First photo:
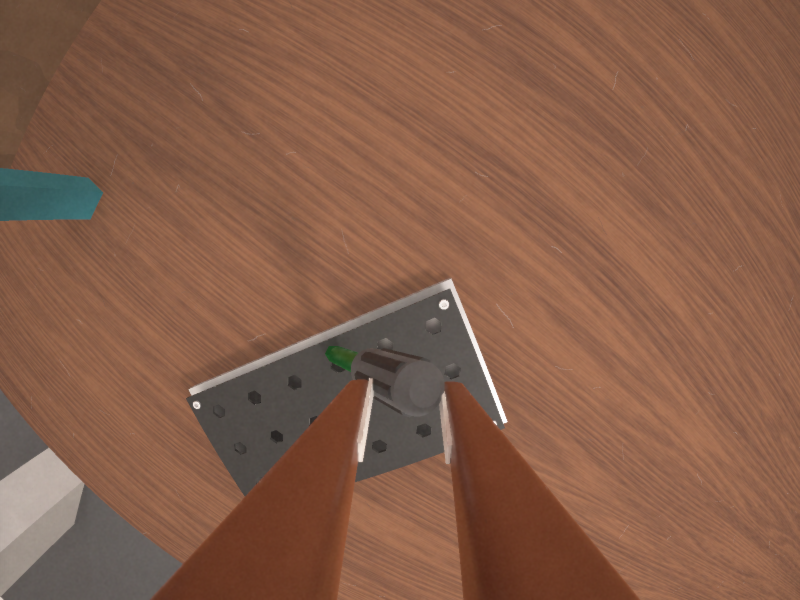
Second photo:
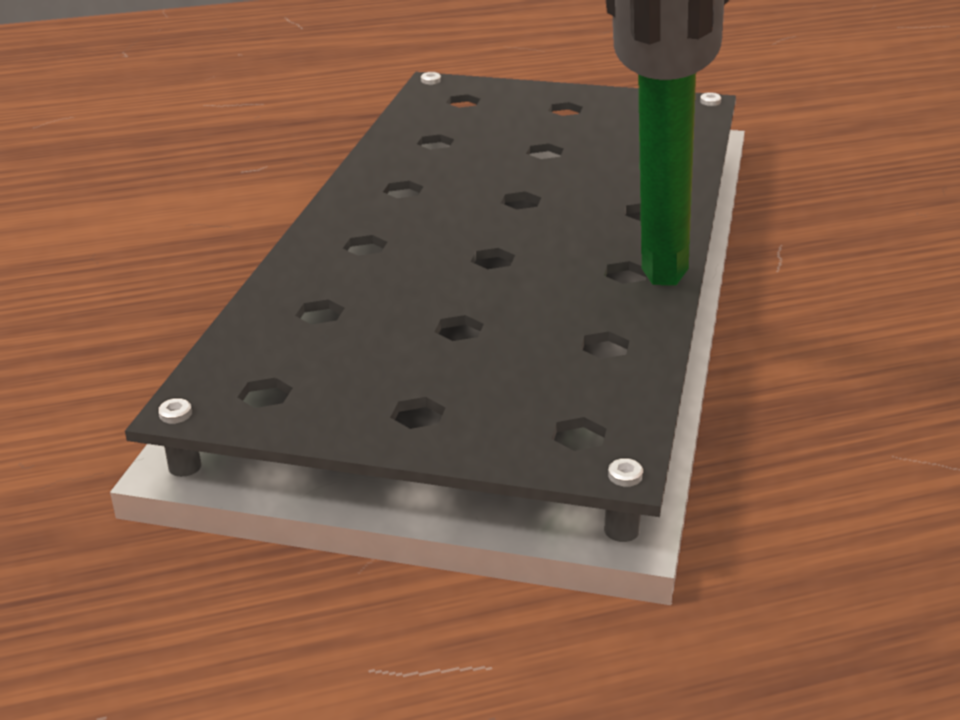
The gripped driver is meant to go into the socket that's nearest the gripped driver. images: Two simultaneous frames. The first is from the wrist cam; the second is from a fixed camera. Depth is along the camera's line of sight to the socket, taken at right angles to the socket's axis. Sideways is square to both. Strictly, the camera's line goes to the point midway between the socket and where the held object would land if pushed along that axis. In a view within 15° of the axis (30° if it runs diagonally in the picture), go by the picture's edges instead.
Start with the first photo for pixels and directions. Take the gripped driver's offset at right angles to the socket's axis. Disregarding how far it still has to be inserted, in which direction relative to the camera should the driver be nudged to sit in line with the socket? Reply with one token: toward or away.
away
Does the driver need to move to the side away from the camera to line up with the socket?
Yes
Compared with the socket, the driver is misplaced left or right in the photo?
Left
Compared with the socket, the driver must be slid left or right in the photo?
Right
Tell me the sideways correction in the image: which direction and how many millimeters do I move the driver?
Right, 5.1 mm
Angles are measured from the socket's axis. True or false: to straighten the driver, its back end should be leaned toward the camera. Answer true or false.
false
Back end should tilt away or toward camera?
away
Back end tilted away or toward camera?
toward
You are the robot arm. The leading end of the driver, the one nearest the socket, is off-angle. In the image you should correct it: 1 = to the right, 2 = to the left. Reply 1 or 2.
1
